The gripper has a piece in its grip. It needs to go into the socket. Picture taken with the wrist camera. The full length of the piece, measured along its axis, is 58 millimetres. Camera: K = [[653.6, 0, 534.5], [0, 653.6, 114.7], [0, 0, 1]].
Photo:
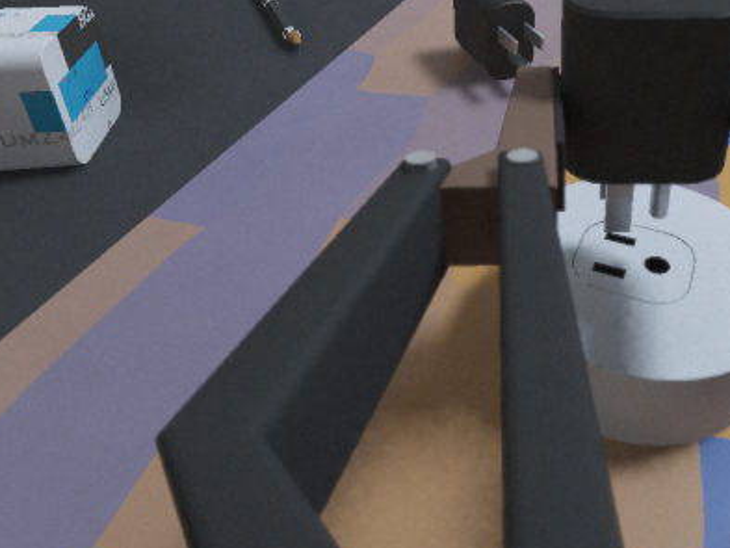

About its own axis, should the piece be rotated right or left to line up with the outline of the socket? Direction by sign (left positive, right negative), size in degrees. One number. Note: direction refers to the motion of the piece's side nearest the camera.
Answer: 19.1

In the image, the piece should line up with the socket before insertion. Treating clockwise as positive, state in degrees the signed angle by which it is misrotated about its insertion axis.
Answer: -19.1°

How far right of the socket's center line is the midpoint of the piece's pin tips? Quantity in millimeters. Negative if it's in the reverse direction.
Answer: -1.6

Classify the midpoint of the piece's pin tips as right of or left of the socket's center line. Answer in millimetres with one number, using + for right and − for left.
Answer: -1.6

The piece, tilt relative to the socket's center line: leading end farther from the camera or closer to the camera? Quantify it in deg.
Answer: 1.2° farther

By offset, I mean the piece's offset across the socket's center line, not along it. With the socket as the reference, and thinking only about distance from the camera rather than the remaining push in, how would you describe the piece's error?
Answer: Further from the camera than the target

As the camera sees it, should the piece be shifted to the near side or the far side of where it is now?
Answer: the near side

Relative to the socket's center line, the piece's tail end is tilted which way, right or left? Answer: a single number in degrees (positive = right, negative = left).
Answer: -2.3

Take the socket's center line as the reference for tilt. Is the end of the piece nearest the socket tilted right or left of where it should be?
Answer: right
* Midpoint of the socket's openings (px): (634, 259)
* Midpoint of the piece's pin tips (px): (634, 214)
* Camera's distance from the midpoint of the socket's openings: 17.5 cm
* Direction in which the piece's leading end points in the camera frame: [0.00, 0.86, 0.51]
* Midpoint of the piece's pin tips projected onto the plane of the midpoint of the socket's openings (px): (628, 254)
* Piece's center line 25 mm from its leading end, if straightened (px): (646, 128)
